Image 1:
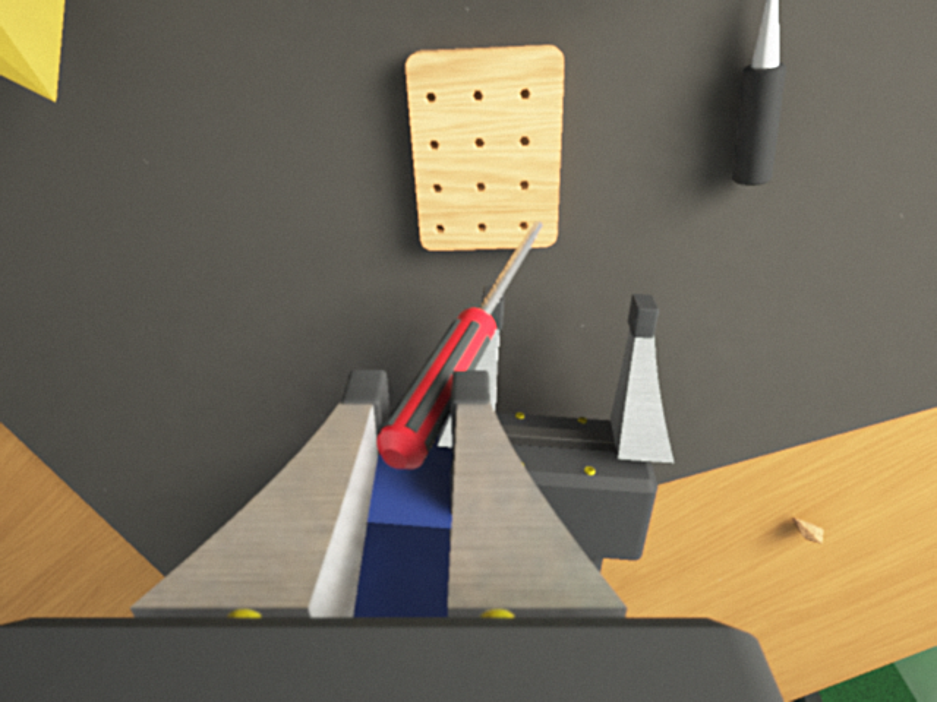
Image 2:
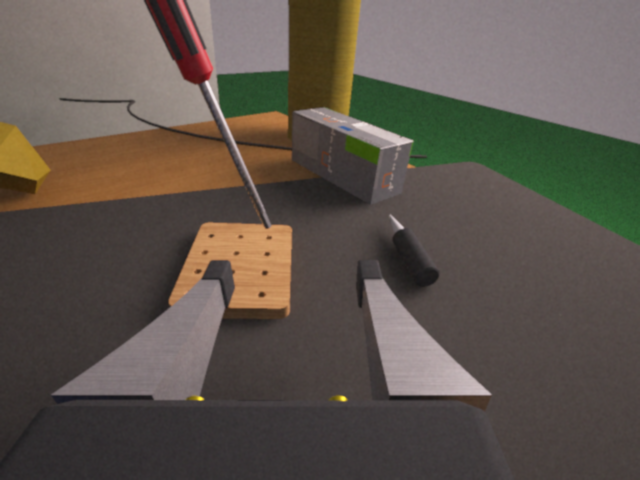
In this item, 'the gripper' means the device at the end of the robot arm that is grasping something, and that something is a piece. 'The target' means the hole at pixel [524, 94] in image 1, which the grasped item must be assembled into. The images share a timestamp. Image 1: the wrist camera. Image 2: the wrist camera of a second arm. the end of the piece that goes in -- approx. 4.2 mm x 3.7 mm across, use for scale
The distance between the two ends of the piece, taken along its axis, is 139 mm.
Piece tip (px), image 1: (538, 224)
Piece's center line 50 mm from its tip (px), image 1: (502, 282)
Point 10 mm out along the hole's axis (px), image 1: (526, 98)
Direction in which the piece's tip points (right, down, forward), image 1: [0.33, -0.56, 0.76]
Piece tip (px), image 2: (268, 227)
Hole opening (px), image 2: (268, 237)
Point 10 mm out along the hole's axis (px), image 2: (268, 225)
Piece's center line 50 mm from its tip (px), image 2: (228, 140)
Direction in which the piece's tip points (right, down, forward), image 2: [0.25, 0.74, 0.63]
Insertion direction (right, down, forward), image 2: [-0.08, 0.81, 0.58]
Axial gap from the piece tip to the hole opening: 37 mm
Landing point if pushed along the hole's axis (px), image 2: (269, 278)
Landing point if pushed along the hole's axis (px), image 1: (530, 196)
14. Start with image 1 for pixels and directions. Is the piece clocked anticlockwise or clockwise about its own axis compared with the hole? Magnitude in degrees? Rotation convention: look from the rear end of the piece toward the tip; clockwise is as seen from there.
Can't tell exactly from this view: probably between 17° clockwise and 18° anticlockwise. A closer look or another angle would help.
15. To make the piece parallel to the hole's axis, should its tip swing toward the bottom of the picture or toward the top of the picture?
Down
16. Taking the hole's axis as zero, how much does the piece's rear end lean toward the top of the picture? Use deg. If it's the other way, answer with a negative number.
-4
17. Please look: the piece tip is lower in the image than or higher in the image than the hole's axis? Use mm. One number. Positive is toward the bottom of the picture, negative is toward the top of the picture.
44
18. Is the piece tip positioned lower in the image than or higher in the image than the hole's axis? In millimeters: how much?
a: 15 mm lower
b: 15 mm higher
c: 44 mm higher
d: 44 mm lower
d
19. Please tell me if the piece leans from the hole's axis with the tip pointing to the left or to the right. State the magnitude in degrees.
Right, 19°
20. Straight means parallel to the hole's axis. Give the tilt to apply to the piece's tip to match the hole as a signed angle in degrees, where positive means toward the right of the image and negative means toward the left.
-19°
